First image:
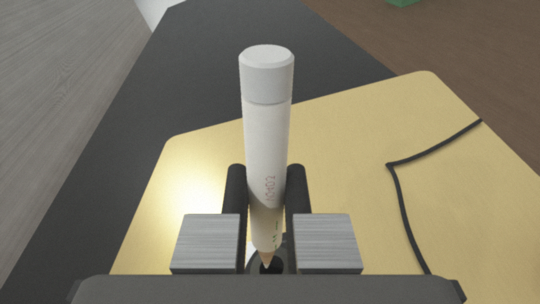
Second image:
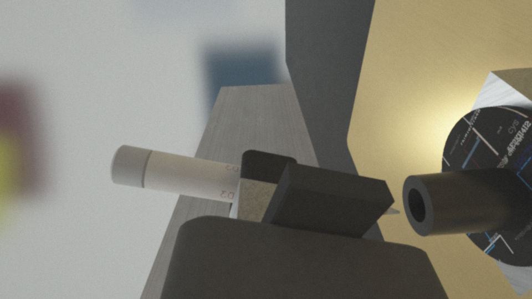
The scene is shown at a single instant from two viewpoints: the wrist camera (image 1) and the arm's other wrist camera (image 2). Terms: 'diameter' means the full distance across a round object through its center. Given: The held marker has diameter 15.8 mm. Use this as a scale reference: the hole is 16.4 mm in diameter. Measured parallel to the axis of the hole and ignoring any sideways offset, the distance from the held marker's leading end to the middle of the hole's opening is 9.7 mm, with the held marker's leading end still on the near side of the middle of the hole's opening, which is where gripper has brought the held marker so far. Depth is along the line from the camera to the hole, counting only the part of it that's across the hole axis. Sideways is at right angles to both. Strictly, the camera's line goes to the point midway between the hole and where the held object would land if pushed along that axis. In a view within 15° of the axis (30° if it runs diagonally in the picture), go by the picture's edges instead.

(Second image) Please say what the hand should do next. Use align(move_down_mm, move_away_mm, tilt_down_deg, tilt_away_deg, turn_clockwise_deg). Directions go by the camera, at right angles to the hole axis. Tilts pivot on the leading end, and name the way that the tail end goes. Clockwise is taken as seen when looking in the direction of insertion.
align(-2.7, 2.6, 13, 18, 0)

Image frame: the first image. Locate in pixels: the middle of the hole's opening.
(271, 268)

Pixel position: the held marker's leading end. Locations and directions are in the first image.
(266, 266)

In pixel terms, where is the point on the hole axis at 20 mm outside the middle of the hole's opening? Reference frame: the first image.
(258, 253)

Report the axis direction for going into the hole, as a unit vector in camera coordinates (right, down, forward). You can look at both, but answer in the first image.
[0.37, 0.69, 0.62]

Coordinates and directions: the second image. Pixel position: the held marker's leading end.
(398, 212)

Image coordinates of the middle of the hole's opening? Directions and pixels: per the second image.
(416, 205)

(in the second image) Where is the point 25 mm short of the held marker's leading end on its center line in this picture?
(350, 204)

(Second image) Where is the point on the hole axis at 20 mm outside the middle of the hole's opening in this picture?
(373, 208)

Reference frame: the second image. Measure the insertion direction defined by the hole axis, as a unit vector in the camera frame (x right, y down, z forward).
[0.99, -0.10, -0.07]

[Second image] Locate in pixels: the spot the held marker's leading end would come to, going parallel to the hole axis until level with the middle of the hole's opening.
(420, 210)

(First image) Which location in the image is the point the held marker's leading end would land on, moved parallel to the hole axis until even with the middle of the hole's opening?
(272, 273)
